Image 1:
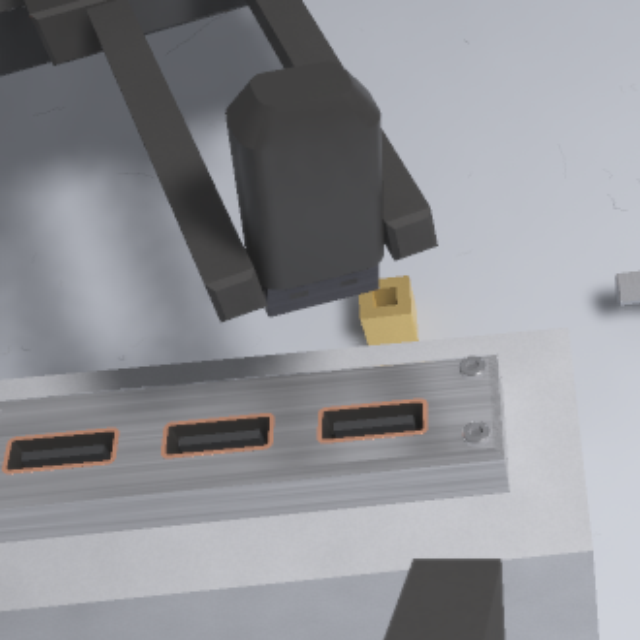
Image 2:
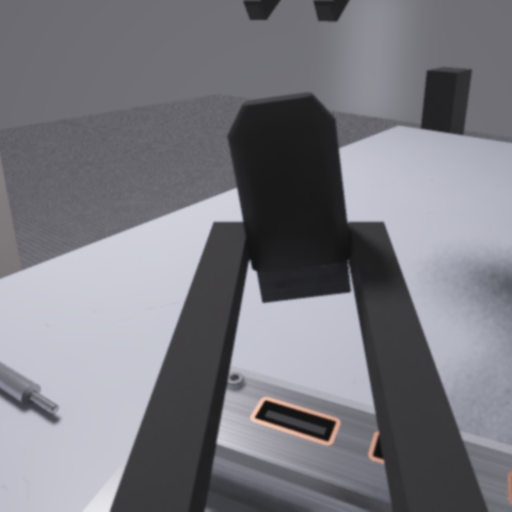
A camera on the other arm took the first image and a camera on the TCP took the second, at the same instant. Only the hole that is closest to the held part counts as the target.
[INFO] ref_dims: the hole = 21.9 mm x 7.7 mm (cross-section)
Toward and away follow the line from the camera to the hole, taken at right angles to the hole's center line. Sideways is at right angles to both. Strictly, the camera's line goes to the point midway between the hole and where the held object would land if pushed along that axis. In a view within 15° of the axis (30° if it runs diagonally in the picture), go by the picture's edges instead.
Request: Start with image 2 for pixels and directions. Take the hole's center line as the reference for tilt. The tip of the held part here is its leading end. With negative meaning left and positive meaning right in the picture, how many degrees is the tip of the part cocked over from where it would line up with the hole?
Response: 9°

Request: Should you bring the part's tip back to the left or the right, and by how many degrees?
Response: The left, 9°

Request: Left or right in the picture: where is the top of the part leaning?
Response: Left

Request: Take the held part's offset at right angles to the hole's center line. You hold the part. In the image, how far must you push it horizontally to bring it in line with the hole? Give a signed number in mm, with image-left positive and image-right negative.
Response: +2.1 mm

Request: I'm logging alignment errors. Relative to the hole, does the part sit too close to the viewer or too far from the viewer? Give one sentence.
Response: It sits too close to the viewer.

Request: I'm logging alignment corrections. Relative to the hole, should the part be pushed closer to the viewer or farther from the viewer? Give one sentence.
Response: It should be pushed farther from the viewer.

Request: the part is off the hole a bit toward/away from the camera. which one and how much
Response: toward, 1.5 mm

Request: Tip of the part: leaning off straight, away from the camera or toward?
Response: Toward

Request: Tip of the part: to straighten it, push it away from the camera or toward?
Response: Away

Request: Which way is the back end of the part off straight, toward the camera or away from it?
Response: Away from the camera, by 2°.

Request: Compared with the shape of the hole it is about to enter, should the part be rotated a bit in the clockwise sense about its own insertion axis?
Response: Yes

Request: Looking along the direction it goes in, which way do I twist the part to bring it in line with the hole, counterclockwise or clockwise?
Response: Twist it 21° clockwise.

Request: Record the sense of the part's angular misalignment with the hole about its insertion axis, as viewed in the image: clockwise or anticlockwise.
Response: anticlockwise
